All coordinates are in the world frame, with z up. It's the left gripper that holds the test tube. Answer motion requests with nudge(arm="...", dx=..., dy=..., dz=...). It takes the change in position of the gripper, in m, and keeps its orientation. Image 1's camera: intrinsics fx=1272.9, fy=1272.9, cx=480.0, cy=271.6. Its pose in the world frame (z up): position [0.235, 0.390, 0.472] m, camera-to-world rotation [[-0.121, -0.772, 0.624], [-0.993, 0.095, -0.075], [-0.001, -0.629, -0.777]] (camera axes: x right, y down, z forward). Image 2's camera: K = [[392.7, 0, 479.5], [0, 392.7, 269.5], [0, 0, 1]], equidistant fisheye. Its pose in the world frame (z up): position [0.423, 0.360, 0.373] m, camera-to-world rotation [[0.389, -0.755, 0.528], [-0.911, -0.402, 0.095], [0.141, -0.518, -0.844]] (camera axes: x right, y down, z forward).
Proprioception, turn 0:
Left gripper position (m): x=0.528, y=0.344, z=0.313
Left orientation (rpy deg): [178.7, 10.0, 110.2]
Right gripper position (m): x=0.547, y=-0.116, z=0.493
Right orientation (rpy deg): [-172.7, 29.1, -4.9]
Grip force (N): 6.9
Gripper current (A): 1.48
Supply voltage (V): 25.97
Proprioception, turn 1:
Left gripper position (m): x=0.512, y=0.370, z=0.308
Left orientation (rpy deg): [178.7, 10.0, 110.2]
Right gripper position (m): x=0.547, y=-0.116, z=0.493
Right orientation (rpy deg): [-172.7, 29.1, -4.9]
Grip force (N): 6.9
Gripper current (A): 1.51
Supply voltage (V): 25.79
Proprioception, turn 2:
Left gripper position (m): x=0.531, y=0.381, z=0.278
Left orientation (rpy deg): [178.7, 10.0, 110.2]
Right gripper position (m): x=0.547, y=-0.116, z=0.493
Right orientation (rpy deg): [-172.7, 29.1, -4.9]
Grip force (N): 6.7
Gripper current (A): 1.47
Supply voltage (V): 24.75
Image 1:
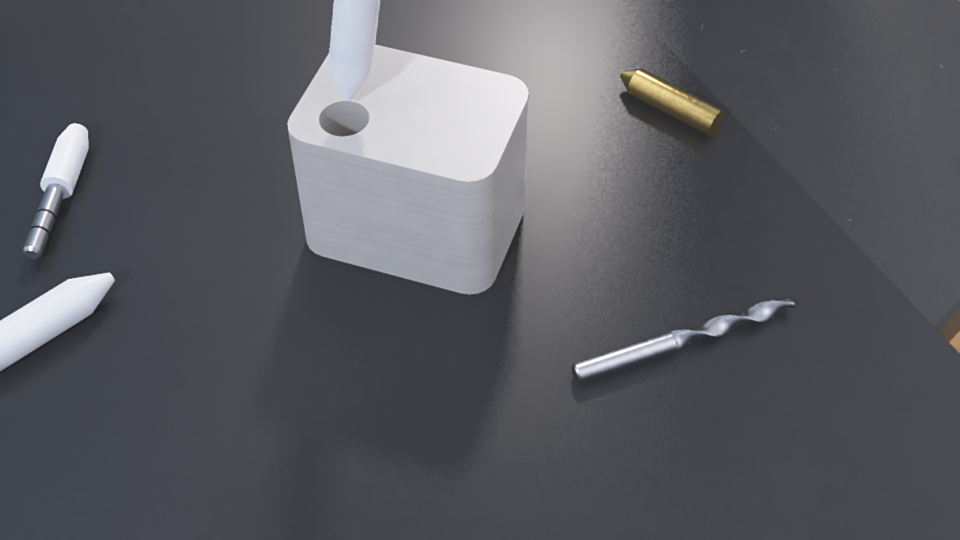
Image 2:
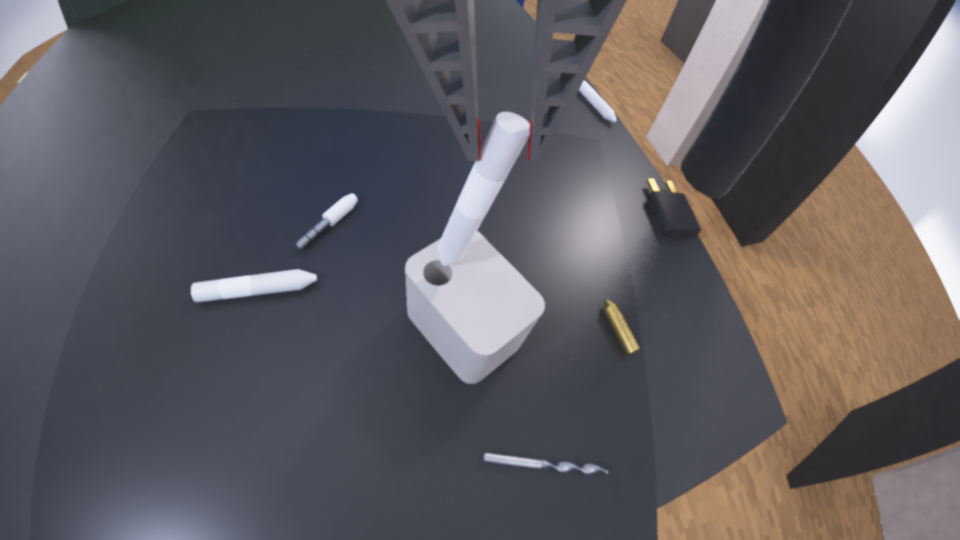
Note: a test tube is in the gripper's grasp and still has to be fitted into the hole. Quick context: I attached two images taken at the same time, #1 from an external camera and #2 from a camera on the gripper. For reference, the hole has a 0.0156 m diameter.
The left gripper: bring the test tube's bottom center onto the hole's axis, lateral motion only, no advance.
nudge(arm="left", dx=-0.004, dy=0.001, dz=0.000)
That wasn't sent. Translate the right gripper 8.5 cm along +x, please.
nudge(arm="right", dx=0.085, dy=0.000, dz=0.000)
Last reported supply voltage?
24.75 V
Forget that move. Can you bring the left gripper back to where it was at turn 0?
nudge(arm="left", dx=-0.003, dy=-0.037, dz=0.035)
